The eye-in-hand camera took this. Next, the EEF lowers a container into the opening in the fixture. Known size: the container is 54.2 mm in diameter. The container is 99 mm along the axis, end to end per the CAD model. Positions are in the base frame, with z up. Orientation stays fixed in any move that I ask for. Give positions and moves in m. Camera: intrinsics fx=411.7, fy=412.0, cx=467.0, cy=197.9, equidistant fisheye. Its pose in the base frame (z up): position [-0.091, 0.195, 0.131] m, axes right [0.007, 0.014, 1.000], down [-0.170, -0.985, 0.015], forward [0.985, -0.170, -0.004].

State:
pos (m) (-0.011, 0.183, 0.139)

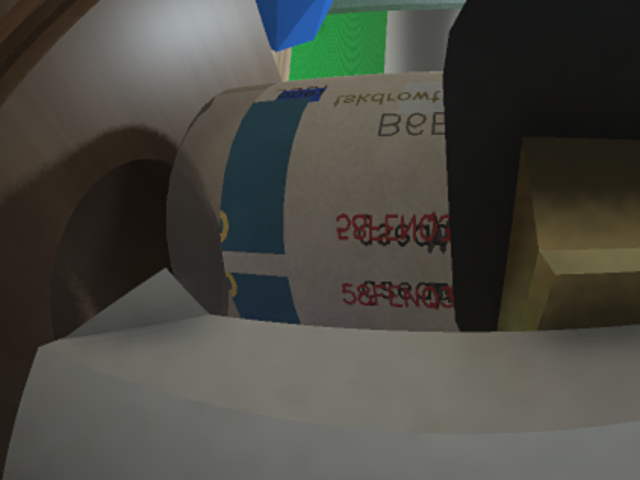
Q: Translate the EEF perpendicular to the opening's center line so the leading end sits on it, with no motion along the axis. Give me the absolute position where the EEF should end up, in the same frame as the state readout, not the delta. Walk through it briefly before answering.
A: Now at (-0.011, 0.183, 0.139)
Move by (-0.016, -0.013, 0.000)
x: -0.011 - 0.016 = -0.027
y: 0.183 - 0.013 = 0.170
z: 0.139 + 0.000 = 0.139
So: (-0.027, 0.170, 0.139)
